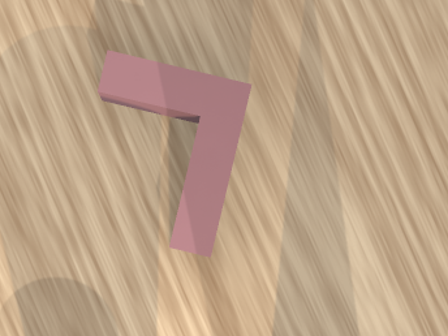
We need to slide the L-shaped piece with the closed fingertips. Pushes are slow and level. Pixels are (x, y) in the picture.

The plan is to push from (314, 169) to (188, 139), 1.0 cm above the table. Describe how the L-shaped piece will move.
It slides along with almost no turn.
